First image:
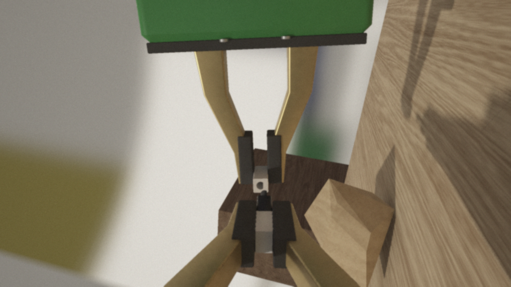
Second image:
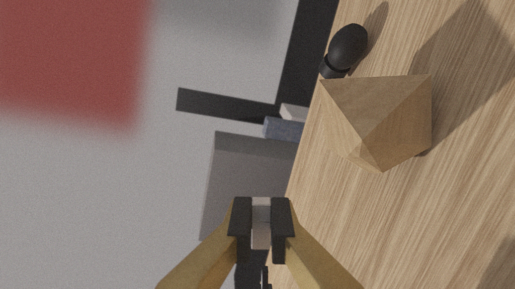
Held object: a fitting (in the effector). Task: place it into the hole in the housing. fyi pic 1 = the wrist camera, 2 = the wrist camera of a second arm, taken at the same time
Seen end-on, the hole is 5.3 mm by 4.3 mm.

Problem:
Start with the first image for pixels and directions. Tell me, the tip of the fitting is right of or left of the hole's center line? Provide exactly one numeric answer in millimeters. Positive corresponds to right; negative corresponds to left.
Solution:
3

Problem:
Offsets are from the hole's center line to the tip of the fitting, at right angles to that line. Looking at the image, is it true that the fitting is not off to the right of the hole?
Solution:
No

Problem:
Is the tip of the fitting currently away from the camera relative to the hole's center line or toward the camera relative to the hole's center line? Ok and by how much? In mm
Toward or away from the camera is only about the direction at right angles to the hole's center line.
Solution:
toward, 1 mm

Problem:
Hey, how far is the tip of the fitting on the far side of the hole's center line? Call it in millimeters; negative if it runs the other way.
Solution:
-1

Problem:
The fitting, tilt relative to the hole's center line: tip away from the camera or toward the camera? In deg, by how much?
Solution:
toward, 1°

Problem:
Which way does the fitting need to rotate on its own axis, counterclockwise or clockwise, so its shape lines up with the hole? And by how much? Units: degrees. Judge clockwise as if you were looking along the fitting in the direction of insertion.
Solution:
Unclear from this view: probably between 1° clockwise and 33° counterclockwise. I'd look again from closer, or from another side.
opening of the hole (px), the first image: [260, 185]
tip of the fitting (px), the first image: [264, 193]
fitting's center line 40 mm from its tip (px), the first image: [264, 232]
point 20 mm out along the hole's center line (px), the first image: [259, 200]
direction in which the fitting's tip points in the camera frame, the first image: [0.03, -0.28, 0.96]
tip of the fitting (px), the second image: [265, 268]
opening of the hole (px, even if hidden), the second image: [260, 244]
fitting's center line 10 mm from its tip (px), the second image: [265, 284]
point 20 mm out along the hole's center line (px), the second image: [260, 278]
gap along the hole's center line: 13 mm
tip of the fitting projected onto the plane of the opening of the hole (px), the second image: [266, 245]
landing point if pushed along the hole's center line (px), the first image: [264, 184]
